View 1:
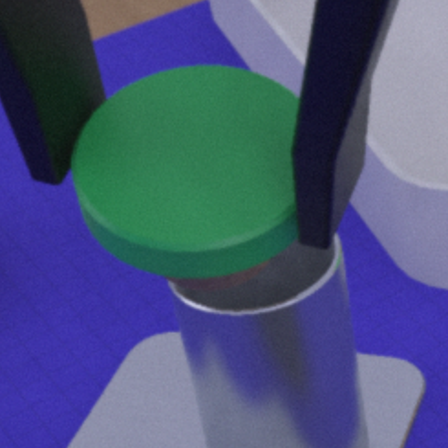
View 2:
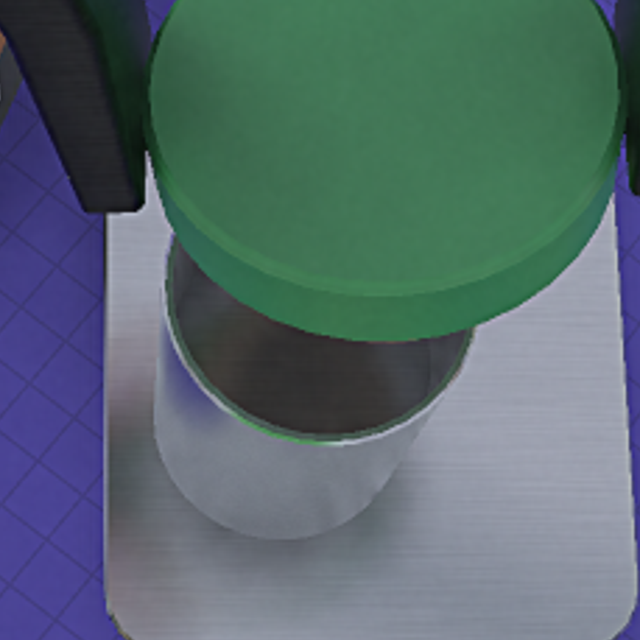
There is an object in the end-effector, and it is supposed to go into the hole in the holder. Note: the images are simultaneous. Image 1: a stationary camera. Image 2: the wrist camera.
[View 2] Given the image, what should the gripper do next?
Tilt the object's upper end 13 degrees right and 9 degrees towards the camera, pivoting on its bottom. Shift the object 5 mm left and 6 mm towards the camera. Then guide it straight in.
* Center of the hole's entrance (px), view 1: [254, 256]
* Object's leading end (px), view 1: [212, 238]
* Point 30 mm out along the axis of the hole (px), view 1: [230, 133]
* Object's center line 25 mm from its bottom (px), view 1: [199, 156]
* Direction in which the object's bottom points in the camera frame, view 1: [-0.05, 0.63, 0.78]
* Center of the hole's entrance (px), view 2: [323, 289]
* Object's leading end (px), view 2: [388, 239]
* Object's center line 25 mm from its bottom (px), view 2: [384, 93]
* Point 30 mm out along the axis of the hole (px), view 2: [358, 185]
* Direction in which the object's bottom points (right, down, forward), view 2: [0.02, 0.41, 0.91]
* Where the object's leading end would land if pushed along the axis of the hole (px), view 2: [379, 260]
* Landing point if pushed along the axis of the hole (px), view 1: [218, 264]
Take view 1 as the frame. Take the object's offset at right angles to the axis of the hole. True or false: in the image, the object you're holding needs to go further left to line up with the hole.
False
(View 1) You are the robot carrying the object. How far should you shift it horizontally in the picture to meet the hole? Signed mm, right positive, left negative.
+7 mm
